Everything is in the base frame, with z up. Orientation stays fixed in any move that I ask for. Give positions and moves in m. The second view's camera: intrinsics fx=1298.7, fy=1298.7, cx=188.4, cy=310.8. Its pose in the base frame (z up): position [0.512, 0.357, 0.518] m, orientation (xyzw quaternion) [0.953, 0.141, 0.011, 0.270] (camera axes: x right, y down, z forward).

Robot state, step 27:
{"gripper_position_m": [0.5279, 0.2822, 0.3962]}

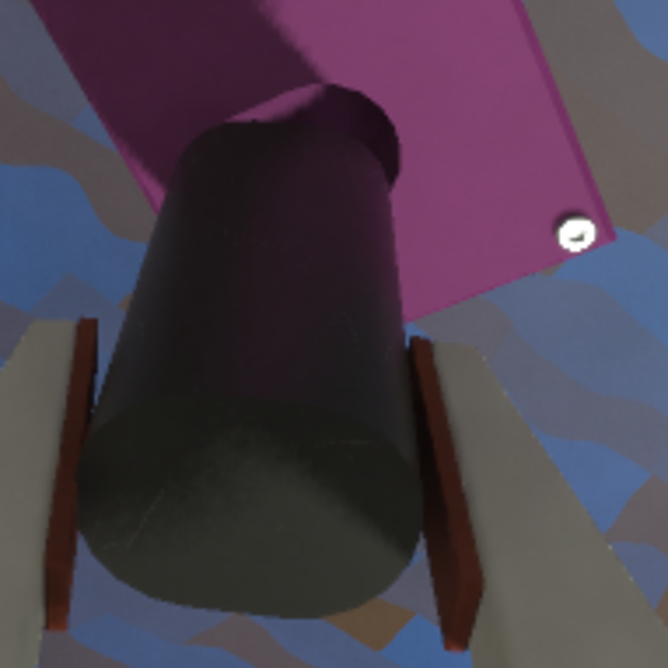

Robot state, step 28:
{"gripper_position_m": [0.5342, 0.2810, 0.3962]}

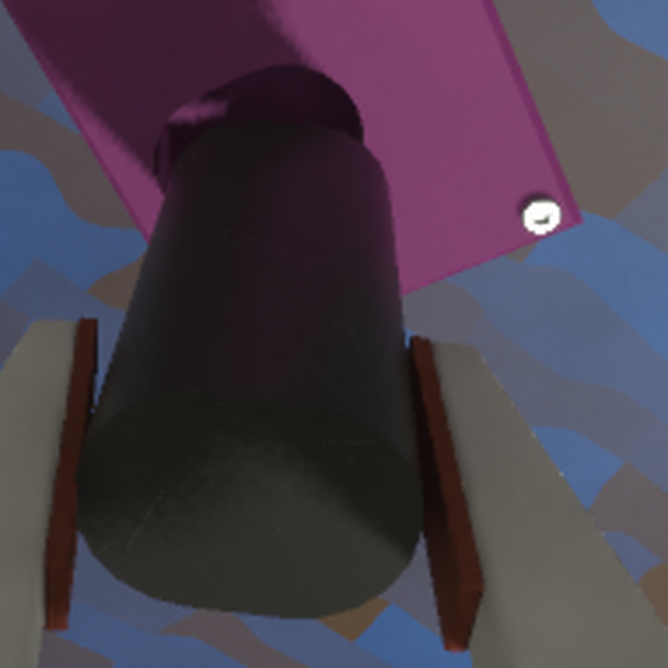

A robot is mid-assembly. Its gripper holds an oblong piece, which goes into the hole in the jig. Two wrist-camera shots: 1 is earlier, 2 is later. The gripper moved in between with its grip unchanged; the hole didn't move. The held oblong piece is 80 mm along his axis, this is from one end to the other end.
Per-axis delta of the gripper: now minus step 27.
[0.0063, -0.0012, 0.0000]
